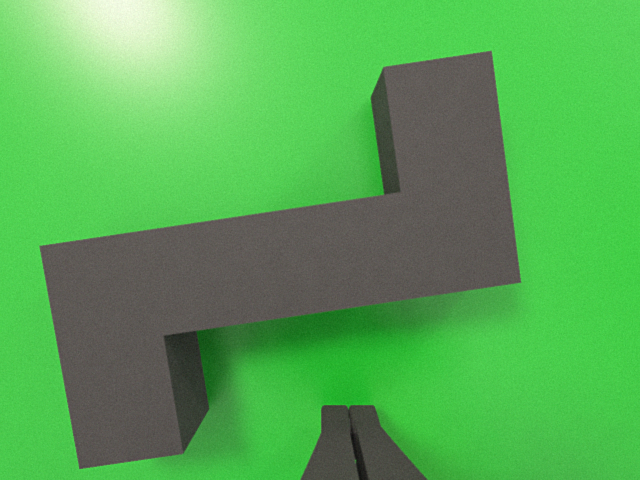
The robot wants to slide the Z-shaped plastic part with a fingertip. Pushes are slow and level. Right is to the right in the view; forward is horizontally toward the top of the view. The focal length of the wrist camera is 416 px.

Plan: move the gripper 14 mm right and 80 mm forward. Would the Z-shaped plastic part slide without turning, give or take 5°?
No

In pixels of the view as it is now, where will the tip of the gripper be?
[391, 173]

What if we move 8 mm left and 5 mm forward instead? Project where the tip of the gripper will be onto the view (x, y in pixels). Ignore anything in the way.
[325, 402]

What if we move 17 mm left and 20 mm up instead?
[292, 450]

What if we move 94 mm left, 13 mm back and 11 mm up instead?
[44, 475]
